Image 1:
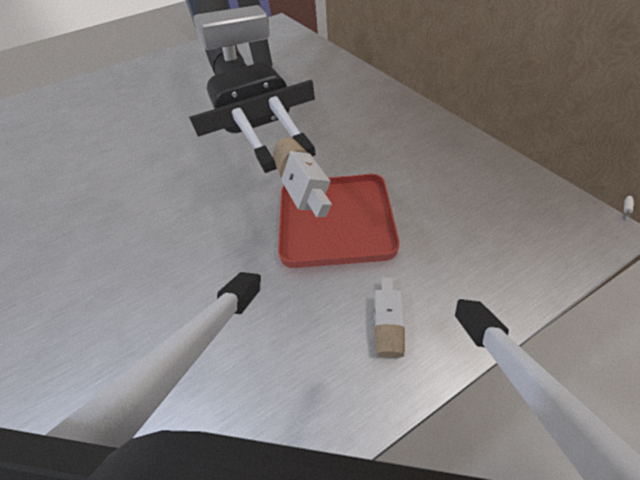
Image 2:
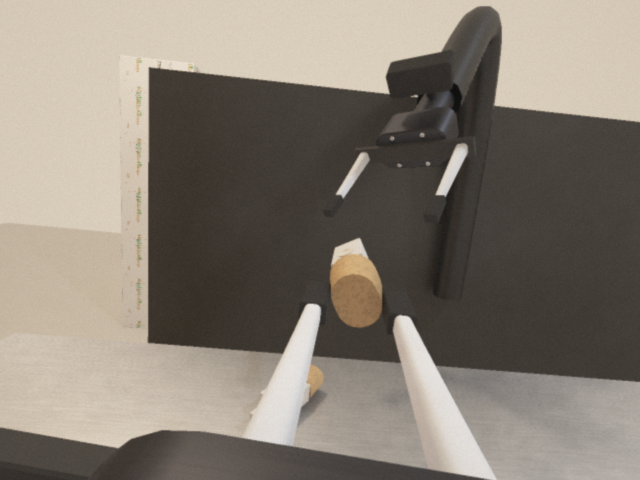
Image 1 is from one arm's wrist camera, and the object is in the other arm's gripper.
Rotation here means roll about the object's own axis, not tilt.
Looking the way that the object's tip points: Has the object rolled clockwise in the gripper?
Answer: No
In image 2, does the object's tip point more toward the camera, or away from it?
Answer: Away
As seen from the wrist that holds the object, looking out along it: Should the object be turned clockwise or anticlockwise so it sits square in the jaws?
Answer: Clockwise
